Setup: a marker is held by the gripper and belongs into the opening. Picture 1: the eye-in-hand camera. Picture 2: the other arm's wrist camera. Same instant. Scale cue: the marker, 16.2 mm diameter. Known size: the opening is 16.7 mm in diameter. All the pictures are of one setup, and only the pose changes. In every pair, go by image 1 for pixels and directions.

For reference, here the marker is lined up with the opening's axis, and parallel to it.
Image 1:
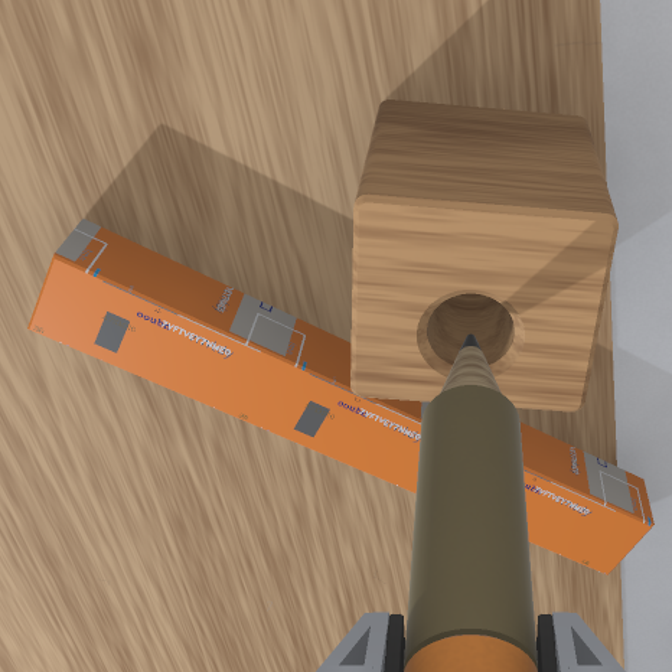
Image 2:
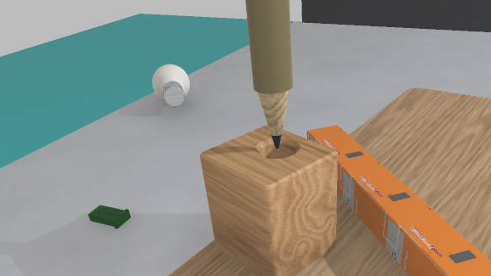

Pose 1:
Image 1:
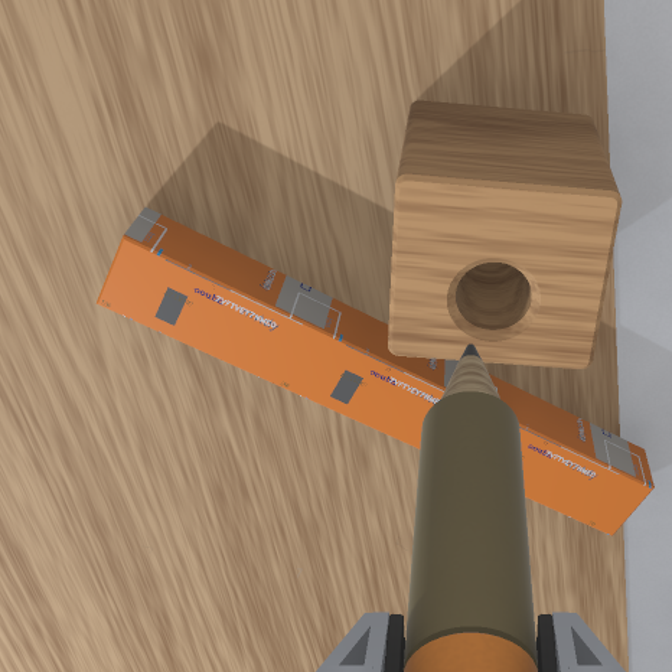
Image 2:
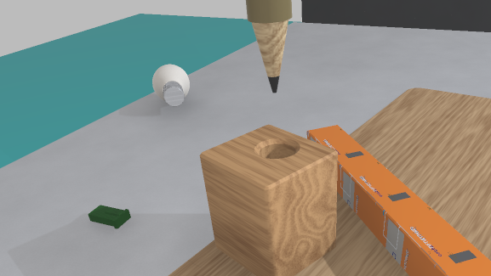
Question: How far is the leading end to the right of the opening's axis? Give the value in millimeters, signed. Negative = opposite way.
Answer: -4.9
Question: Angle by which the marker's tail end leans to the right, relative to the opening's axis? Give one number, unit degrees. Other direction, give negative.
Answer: 0
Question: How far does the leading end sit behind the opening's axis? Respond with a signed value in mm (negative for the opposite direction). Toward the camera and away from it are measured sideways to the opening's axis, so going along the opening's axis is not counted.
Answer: -4.7
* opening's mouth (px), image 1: (493, 300)

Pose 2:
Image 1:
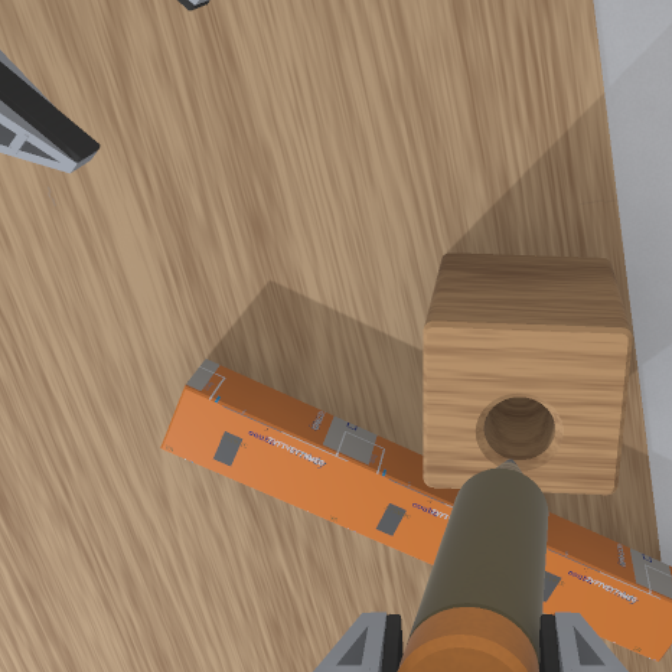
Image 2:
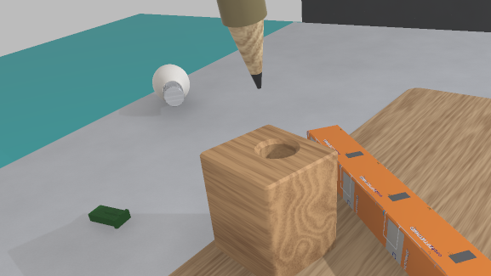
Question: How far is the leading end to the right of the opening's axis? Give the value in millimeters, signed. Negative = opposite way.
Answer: -1.8
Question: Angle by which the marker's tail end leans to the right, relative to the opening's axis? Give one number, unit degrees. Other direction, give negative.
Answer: -3
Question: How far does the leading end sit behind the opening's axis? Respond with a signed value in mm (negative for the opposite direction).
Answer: -9.1
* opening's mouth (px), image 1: (519, 432)

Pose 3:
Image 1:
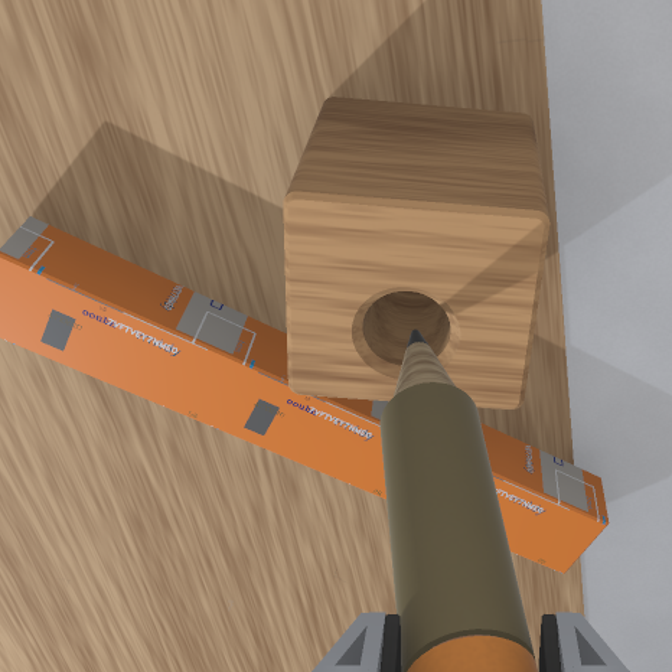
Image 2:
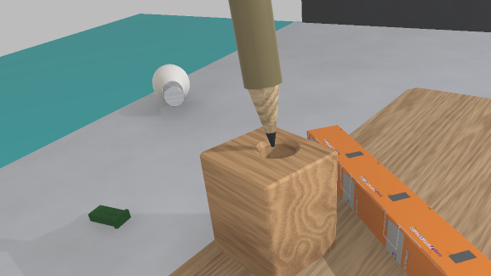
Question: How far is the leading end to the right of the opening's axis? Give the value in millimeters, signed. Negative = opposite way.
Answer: +1.7
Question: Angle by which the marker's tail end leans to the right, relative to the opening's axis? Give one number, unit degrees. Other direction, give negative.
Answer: +8
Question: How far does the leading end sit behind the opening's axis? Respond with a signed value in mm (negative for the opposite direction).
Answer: -0.9
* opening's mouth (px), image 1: (406, 334)

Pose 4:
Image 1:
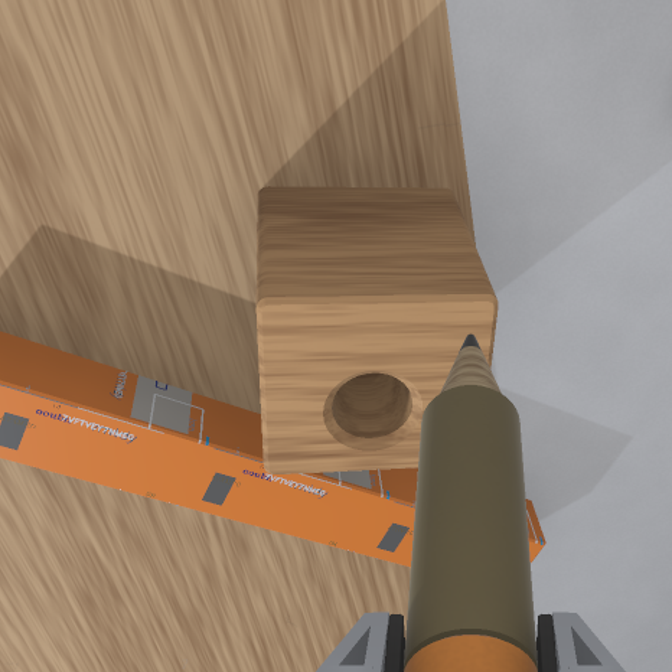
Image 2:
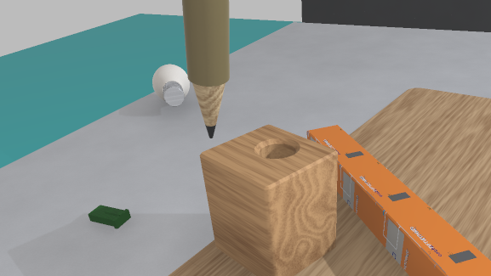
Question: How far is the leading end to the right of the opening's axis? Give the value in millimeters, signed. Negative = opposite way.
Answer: +22.0
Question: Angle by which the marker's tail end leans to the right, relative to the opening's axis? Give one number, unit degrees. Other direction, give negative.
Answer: -10
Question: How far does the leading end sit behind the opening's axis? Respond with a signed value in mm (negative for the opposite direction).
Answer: -17.7
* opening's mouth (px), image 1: (373, 411)

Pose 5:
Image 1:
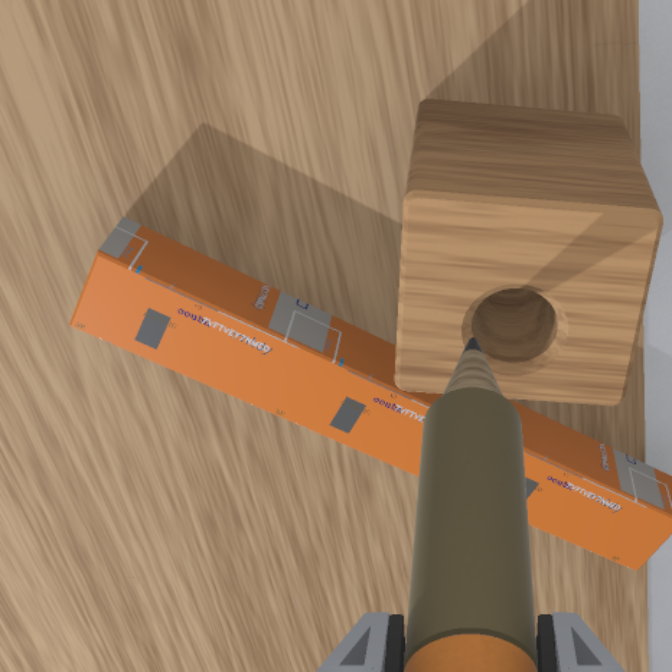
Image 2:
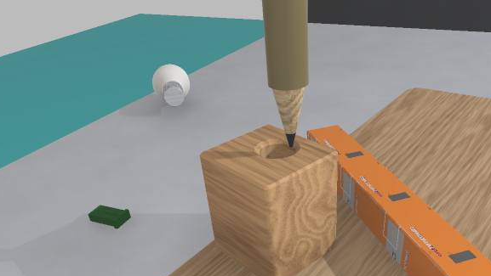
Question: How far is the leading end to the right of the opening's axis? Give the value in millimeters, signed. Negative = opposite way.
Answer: -8.0
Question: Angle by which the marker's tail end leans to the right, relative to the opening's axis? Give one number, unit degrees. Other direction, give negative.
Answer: 0
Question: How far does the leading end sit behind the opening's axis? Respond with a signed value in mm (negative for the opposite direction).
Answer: 0.0
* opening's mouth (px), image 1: (514, 331)
